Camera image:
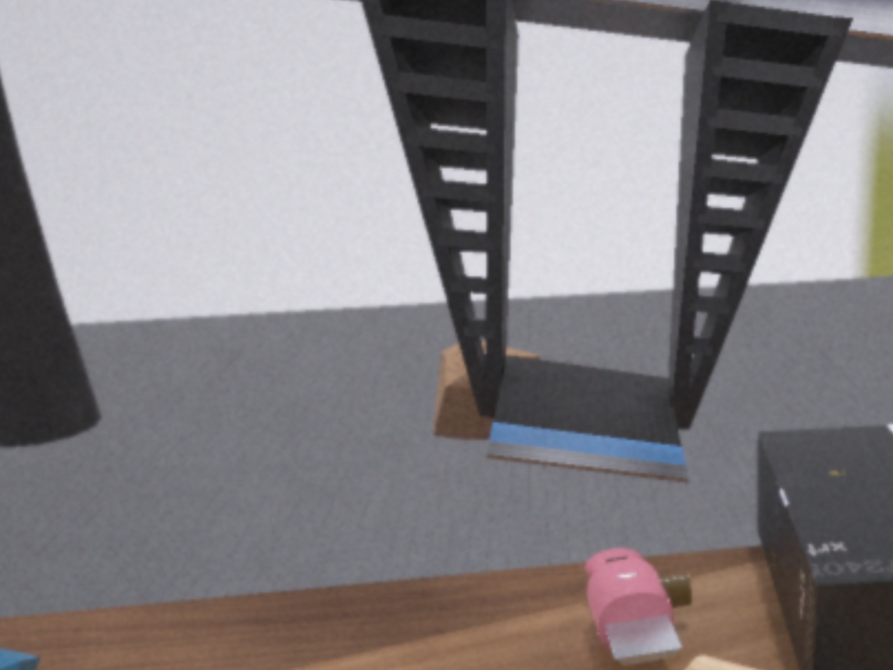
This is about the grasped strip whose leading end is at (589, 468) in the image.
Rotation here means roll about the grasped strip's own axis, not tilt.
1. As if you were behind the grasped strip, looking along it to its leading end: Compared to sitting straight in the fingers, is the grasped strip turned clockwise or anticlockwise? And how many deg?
Anticlockwise, 4°
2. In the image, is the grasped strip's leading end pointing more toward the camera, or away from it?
Toward
